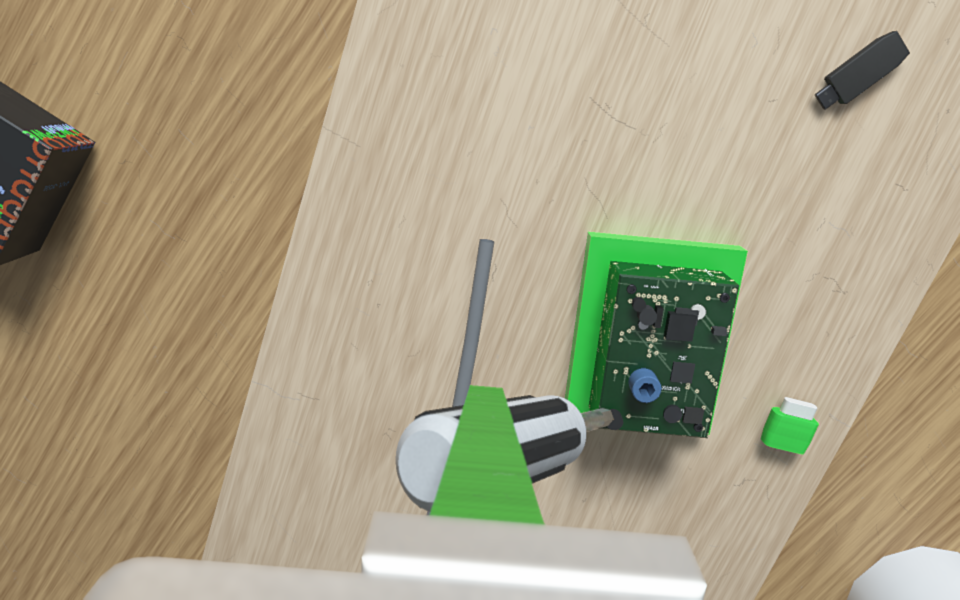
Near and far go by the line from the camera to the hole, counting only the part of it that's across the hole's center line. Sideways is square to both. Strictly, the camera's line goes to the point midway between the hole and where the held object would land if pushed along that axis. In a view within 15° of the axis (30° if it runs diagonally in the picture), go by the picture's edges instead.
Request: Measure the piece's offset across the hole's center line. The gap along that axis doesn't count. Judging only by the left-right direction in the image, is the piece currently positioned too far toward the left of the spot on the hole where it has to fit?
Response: Yes
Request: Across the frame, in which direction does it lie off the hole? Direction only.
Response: left
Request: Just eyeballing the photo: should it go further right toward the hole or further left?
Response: It should go further right.
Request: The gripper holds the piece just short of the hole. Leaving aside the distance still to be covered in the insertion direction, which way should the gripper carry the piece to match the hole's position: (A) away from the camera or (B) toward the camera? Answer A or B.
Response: A
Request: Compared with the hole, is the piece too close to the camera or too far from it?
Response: Too close
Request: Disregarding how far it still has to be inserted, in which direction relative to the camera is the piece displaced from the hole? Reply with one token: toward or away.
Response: toward
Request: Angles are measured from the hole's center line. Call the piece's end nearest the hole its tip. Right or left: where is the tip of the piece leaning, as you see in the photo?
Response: right
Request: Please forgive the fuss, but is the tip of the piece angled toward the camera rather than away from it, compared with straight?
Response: No
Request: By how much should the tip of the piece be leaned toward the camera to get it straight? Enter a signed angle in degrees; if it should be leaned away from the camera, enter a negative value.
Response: 30°
